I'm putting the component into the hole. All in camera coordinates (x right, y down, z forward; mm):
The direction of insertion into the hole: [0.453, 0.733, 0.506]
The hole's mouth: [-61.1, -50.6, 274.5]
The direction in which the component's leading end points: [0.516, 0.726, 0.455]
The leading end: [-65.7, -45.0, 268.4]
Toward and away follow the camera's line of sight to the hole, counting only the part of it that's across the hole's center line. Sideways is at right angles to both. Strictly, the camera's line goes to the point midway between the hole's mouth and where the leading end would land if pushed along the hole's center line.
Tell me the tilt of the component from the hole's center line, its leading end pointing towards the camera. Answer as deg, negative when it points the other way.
+4
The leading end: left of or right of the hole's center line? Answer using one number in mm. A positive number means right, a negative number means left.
-8
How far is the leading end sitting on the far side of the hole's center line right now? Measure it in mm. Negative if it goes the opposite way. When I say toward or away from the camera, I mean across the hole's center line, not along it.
-6
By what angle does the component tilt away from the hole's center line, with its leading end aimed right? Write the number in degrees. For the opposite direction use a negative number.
+3
